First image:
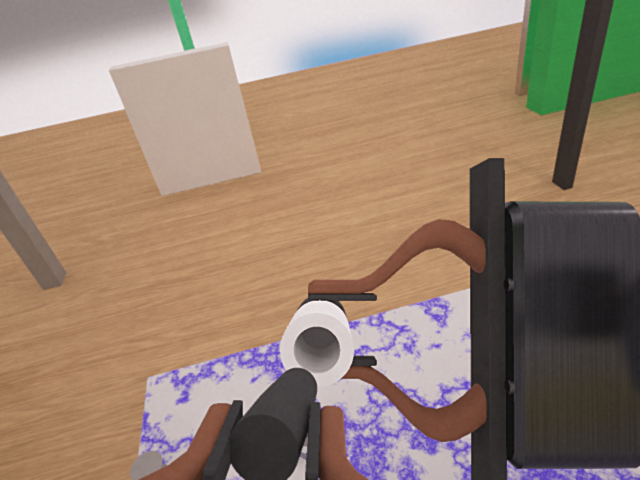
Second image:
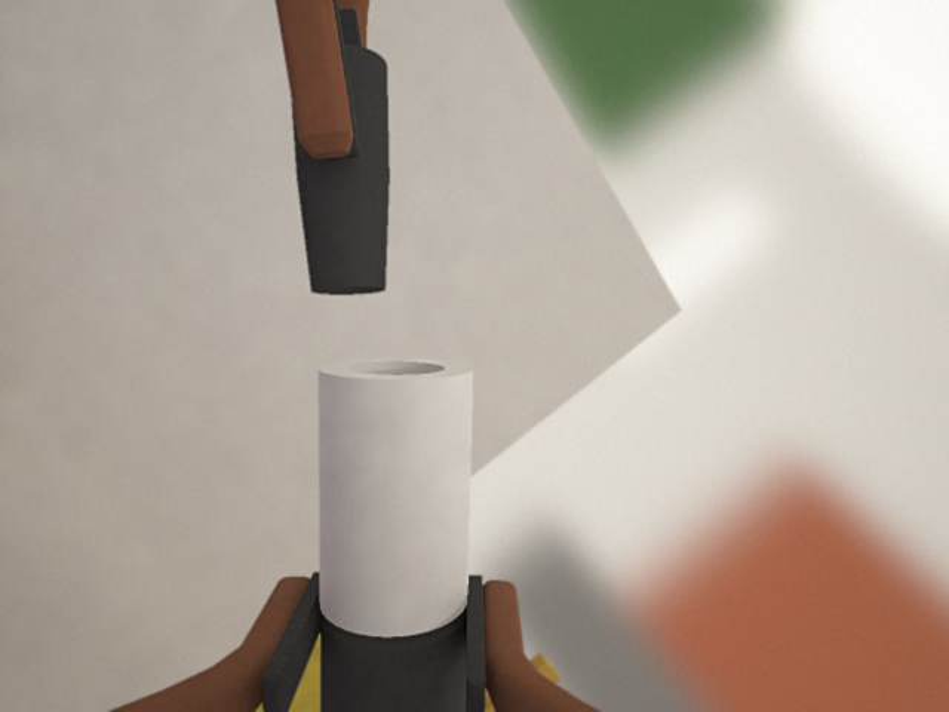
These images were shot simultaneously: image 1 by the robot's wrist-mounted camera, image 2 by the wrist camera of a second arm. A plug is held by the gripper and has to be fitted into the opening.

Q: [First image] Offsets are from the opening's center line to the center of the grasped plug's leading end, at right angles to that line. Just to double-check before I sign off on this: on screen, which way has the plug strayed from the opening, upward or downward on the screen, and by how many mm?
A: Downward, 7.4 mm
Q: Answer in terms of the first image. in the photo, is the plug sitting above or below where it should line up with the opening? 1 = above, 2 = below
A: 2
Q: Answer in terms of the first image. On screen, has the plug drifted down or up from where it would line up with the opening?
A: Down
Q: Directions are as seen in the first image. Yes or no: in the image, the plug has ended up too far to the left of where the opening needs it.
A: Yes
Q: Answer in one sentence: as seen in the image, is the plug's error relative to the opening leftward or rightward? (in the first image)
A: Its error is leftward.
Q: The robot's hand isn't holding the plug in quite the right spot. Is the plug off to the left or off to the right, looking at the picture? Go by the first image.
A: It's off to the left.
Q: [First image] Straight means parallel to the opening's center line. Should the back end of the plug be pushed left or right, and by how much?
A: Right, 8°
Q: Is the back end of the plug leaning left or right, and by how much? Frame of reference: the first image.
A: Left, 8°
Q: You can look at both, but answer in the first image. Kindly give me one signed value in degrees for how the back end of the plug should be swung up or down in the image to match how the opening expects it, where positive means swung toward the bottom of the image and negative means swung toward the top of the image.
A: -4°
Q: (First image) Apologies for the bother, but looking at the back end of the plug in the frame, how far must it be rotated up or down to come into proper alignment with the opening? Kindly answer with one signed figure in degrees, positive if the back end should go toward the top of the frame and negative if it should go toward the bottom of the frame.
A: +4°
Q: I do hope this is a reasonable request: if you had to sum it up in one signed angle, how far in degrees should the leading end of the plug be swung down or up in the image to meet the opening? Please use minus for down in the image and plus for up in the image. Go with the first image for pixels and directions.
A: -4°
